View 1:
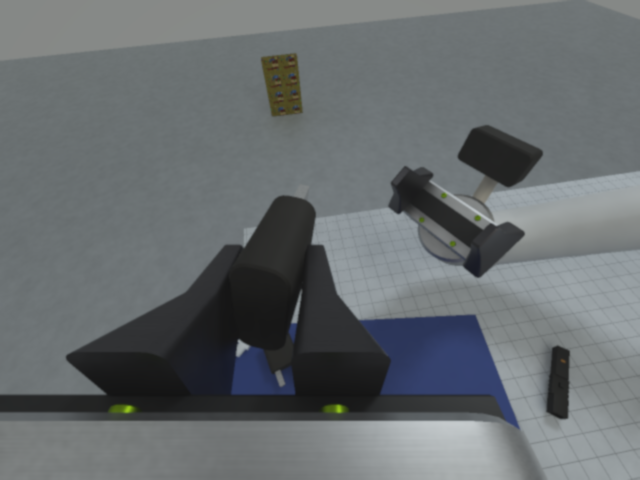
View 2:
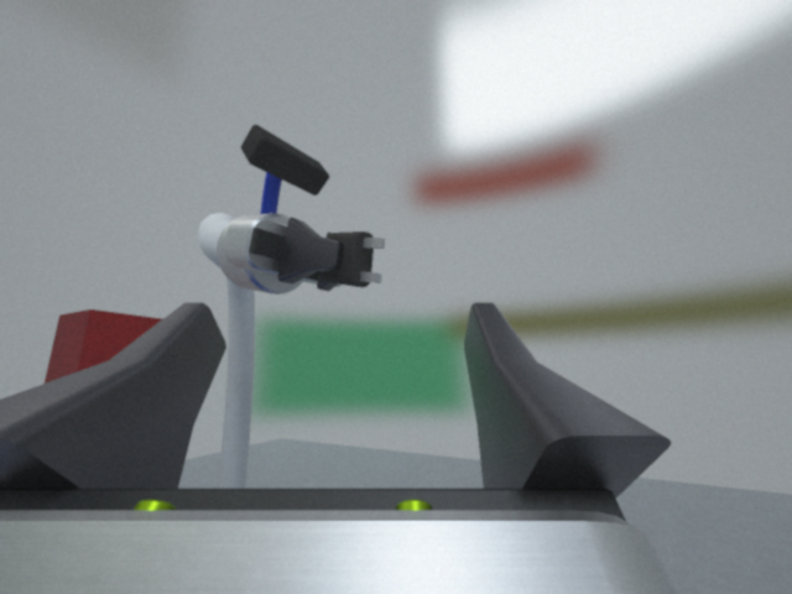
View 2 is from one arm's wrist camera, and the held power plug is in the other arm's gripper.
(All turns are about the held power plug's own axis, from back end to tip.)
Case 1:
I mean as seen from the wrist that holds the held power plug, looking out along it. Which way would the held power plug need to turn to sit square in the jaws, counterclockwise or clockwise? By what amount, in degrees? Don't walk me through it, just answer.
8° counterclockwise
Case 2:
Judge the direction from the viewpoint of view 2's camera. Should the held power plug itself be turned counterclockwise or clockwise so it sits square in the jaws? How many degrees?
8° clockwise
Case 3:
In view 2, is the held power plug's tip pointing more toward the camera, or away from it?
Toward
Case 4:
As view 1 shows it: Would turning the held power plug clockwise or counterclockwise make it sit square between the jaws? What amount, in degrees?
8° counterclockwise
